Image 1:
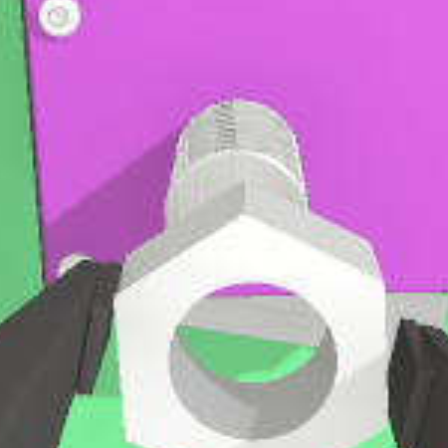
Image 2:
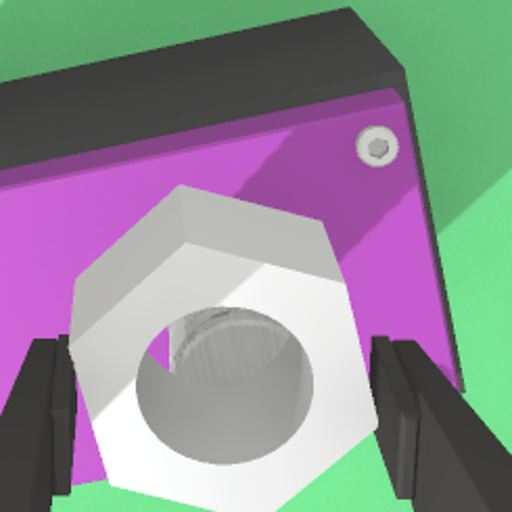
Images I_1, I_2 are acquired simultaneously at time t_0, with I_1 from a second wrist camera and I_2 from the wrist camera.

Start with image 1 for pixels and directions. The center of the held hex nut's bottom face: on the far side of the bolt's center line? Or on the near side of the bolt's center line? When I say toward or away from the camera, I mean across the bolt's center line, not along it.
far side

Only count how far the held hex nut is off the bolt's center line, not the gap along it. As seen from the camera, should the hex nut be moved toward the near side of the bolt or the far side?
near

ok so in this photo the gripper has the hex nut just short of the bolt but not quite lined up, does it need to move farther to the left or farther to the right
farther to the left

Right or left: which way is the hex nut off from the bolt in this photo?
It's off to the right.

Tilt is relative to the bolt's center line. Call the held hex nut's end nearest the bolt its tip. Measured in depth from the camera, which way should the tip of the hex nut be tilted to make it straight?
Toward the camera

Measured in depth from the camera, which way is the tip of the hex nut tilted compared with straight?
Away from the camera
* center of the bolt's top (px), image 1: [237, 219]
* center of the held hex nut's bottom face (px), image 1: [252, 312]
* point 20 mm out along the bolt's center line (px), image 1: [236, 274]
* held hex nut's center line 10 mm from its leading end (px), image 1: [252, 340]
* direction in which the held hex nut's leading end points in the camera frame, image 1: [0.01, -0.24, 0.97]
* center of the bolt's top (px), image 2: [245, 388]
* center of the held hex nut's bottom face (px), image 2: [214, 313]
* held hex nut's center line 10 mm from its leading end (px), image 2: [220, 354]
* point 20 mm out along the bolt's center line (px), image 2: [260, 477]
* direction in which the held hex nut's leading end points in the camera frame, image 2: [0.02, -0.24, 0.97]
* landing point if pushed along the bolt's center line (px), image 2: [213, 305]
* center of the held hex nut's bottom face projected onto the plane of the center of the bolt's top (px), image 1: [252, 306]
